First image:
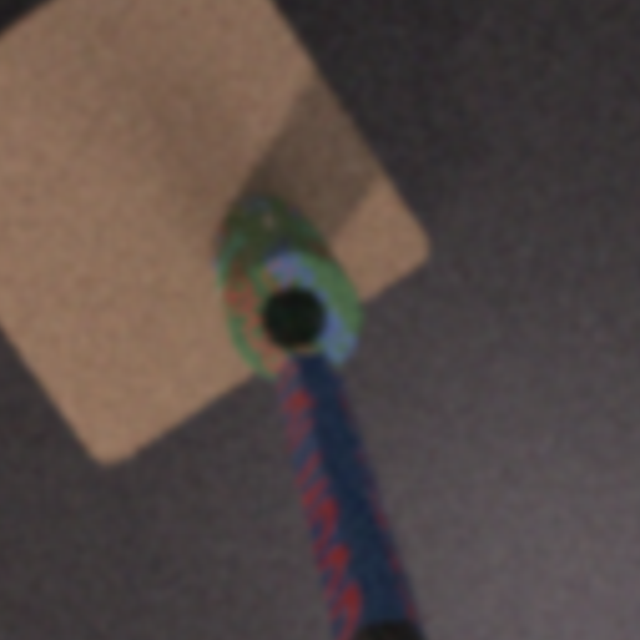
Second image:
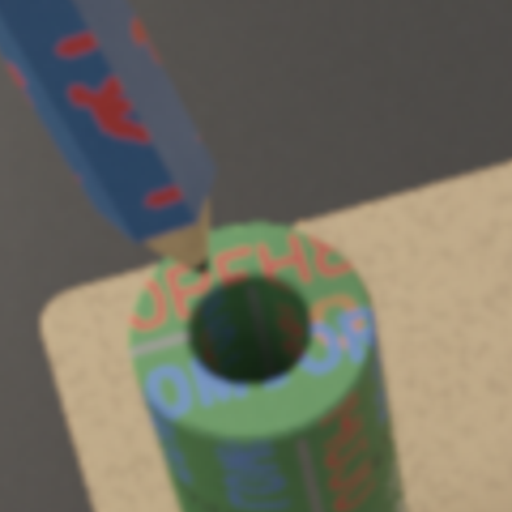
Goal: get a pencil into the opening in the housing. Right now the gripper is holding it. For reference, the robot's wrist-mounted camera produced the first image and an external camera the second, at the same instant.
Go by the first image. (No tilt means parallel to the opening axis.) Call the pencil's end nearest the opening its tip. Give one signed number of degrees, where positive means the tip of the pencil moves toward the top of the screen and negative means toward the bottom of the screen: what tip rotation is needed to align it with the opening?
-9.6

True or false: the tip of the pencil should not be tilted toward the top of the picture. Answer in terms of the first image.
True

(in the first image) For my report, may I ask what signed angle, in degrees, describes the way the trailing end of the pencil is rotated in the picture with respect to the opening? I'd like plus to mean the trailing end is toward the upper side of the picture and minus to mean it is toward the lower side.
-9.6°

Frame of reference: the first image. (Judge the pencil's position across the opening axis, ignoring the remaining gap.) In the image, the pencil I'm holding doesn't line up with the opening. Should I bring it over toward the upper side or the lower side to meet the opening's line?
upper

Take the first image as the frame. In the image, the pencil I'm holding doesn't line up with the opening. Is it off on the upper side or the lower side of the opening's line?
lower

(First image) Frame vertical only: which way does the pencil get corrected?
Toward the top
